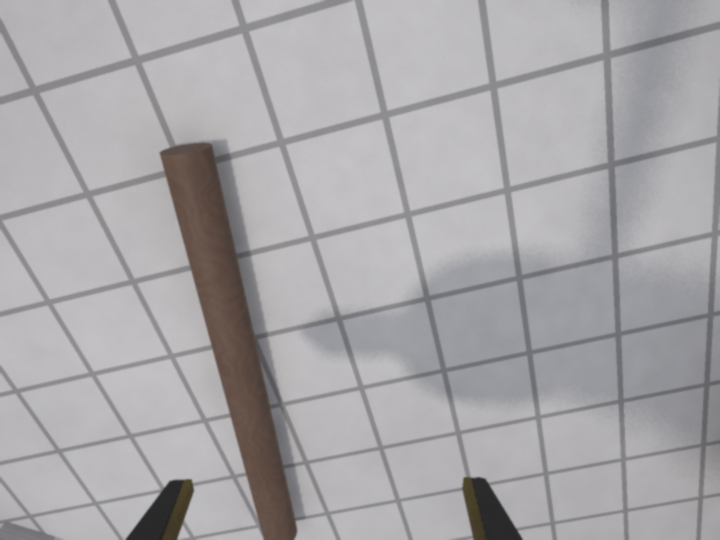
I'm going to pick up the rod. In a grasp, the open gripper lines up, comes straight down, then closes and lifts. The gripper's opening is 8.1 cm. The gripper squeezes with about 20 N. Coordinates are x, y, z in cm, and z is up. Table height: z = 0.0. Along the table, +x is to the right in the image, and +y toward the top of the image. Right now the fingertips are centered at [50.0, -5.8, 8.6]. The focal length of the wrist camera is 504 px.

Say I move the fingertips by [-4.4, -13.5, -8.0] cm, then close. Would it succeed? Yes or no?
No

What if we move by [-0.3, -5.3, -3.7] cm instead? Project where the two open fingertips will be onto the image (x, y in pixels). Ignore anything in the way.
[230, 500] and [425, 499]

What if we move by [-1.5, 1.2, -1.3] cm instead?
[152, 424] and [410, 423]

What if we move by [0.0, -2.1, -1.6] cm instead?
[216, 489] and [448, 487]

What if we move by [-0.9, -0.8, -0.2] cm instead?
[171, 496] and [431, 494]

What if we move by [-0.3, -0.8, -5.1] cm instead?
[225, 394] and [428, 393]

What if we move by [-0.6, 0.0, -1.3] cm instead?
[186, 450] and [435, 449]

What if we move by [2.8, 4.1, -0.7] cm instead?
[281, 358] and [572, 356]
